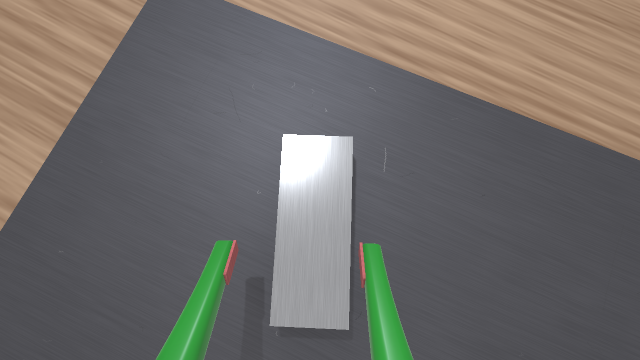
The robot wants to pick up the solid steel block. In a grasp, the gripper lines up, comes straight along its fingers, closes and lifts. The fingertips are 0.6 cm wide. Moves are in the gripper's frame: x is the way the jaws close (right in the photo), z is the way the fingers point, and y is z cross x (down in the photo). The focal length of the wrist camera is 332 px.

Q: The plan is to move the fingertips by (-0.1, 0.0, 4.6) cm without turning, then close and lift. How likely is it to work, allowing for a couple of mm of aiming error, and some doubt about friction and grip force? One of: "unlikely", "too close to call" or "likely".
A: too close to call

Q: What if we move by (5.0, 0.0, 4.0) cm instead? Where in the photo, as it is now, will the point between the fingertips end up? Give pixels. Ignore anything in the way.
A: (412, 181)

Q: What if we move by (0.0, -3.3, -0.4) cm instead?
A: (292, 183)
